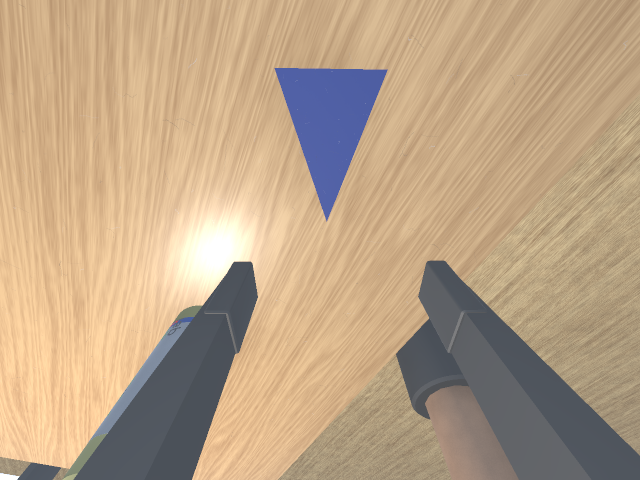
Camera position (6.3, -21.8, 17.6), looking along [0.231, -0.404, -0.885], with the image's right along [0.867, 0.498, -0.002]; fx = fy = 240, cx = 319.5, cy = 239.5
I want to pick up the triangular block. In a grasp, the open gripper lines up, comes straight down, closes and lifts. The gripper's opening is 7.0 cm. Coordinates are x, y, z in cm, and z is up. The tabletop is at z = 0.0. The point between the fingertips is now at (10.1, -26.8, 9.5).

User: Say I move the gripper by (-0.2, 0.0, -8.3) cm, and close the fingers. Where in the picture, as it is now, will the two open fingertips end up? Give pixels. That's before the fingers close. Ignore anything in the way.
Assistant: (279, 209) and (376, 208)

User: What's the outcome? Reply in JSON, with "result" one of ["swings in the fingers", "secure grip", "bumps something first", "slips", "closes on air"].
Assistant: {"result": "secure grip"}

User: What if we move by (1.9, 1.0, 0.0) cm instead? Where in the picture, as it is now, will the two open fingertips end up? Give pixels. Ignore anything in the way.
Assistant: (306, 281) and (472, 280)

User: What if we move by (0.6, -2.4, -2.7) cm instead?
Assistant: (260, 284) and (384, 284)

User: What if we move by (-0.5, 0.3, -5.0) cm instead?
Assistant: (269, 221) and (387, 221)
